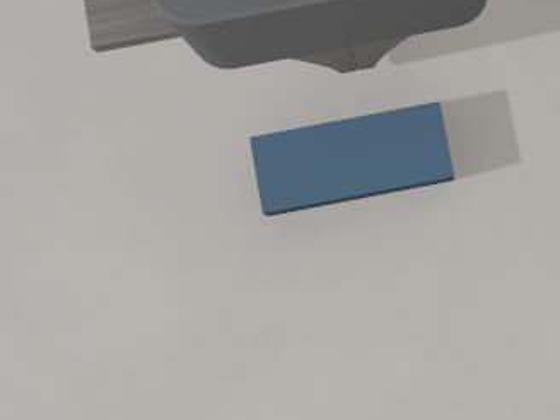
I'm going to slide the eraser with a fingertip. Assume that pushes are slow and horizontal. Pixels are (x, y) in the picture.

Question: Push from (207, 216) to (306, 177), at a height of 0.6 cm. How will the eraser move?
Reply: It slides along with almost no turn.
